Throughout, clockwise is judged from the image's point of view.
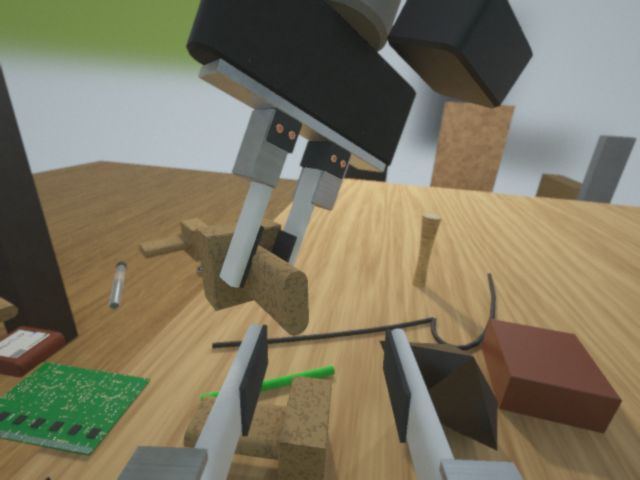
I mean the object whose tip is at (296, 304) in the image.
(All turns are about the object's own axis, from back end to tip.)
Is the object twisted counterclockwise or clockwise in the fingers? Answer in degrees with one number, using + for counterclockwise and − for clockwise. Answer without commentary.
25

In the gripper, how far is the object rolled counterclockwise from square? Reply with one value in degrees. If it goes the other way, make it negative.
25
